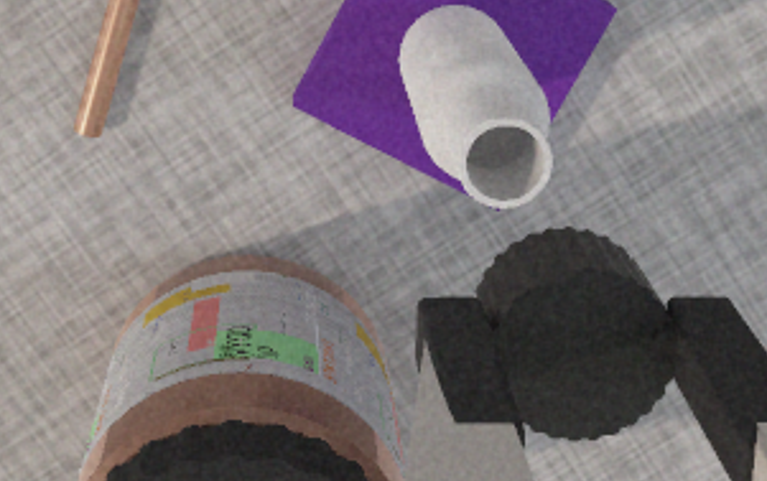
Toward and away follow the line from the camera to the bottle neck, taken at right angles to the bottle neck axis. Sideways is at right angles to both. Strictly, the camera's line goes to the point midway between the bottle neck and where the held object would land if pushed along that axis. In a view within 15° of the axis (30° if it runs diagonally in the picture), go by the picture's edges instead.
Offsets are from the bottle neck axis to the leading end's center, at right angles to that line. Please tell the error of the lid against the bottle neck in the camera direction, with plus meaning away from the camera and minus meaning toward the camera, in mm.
+4.6 mm

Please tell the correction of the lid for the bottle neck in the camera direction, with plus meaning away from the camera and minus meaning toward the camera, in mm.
-4.6 mm

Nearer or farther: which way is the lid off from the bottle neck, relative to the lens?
Farther
